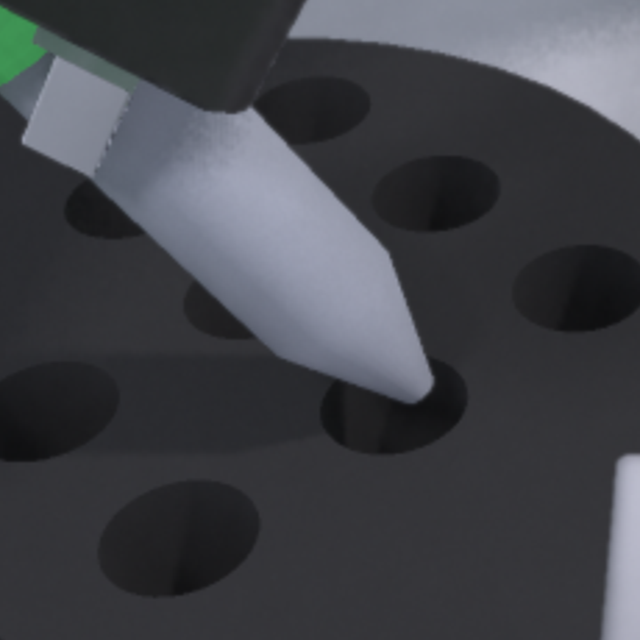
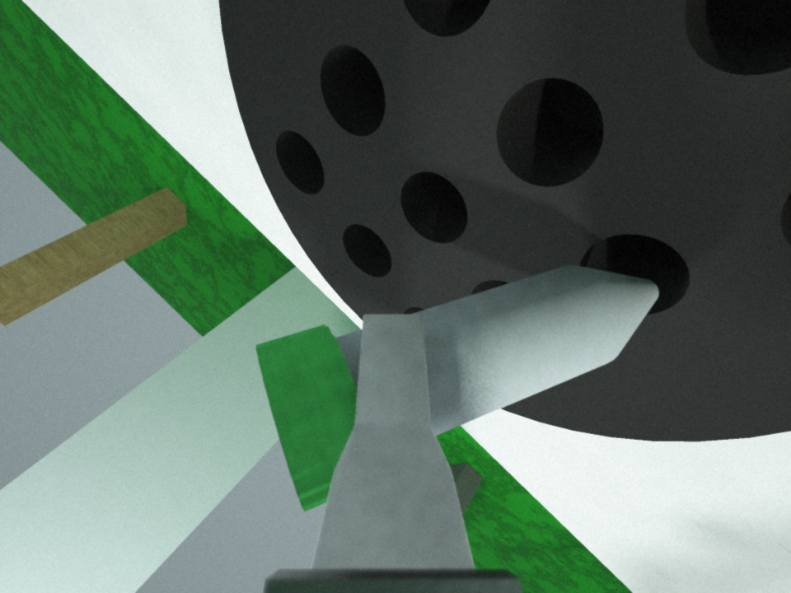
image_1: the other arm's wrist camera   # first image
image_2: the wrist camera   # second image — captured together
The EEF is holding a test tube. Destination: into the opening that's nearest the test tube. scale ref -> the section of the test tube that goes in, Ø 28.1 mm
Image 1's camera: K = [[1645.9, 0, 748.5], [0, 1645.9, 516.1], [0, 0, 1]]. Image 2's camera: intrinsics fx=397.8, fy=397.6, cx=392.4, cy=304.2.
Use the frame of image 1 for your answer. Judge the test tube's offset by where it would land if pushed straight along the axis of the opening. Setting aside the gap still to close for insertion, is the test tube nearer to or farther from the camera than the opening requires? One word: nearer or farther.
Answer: nearer

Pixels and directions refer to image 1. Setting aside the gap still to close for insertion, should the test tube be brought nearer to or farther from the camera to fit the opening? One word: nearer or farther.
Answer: farther

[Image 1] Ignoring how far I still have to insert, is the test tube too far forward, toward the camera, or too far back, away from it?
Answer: It's too far forward.

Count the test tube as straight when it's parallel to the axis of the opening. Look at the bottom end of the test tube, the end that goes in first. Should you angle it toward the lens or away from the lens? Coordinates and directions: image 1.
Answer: away

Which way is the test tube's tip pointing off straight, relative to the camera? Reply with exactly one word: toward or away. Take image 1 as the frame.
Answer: toward

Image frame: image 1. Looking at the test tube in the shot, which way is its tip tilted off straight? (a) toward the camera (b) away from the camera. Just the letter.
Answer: a

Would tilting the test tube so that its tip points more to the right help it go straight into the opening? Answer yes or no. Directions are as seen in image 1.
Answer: no

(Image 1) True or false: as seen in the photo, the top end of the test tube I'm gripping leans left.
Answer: True

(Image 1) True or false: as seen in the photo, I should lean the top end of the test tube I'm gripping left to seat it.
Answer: False

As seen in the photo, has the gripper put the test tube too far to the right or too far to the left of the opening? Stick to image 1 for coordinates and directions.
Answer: It has put it too far to the right.

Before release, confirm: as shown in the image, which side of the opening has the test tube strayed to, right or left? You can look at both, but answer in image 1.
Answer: Right

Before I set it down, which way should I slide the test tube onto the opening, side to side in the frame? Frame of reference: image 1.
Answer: Left
